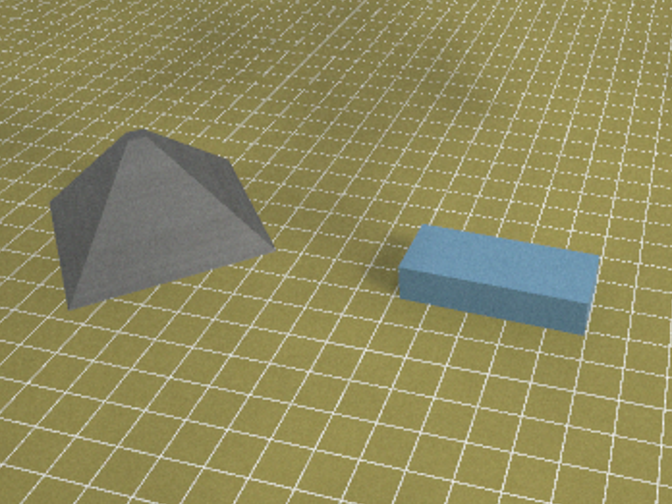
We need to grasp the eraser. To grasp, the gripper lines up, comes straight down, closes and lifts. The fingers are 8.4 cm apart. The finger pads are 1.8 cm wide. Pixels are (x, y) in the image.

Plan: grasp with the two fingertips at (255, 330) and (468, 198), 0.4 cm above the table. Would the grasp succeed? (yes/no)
no
